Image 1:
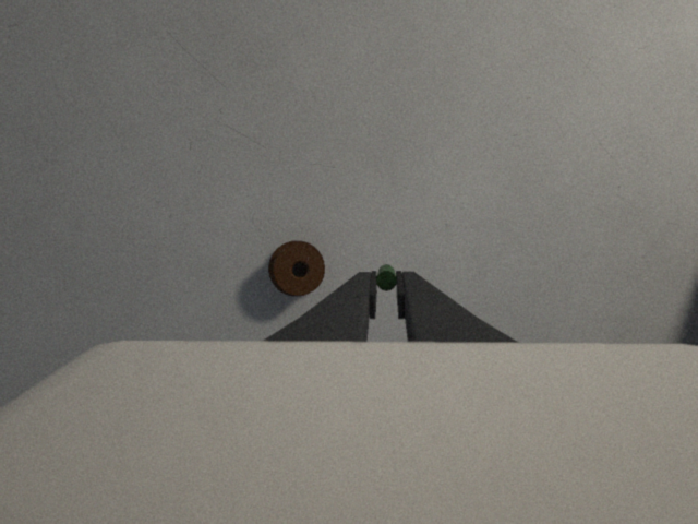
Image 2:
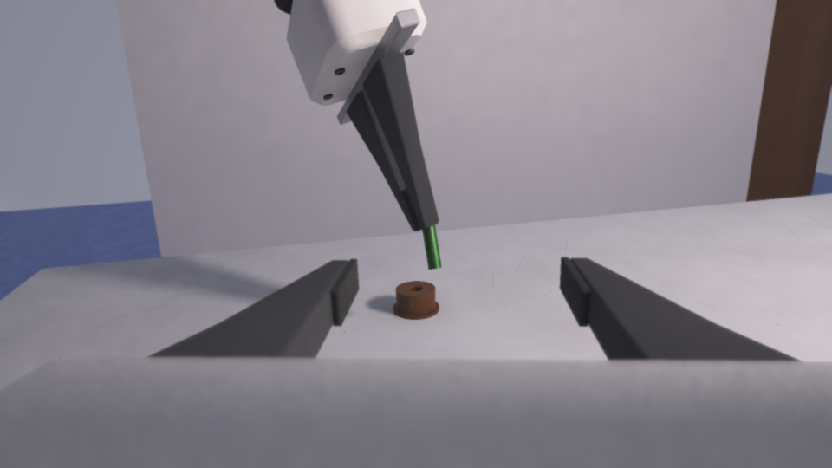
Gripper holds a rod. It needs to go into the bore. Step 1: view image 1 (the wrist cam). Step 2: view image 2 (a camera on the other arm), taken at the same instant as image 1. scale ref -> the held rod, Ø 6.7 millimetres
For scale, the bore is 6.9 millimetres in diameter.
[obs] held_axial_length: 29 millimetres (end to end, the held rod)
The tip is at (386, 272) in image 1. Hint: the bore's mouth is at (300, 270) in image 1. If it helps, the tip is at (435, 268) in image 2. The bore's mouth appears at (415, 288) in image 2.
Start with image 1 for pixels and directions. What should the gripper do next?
Tilt the rod's rear end 20° to the right, pivoting on its tip. Move the rod 31.8 mm to the left. Then push it straight in.
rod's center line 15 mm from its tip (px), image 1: (386, 276)
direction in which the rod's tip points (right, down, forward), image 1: [0.08, -0.04, 1.00]
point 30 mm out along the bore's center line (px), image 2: (413, 236)
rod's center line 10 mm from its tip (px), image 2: (431, 248)
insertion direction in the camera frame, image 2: [0.03, 0.96, 0.28]
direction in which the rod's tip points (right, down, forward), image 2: [0.15, 0.99, -0.04]
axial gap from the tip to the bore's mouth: 22.5 mm
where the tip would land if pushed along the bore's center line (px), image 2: (436, 310)
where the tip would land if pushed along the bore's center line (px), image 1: (369, 269)
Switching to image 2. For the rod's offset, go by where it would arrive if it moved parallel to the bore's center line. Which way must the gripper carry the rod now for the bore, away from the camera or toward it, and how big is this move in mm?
Away from the camera, 30.0 mm.
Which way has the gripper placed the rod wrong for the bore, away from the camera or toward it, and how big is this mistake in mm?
Toward the camera, 30.0 mm.
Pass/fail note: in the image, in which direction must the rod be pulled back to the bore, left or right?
Left
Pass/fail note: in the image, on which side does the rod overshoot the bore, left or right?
Right
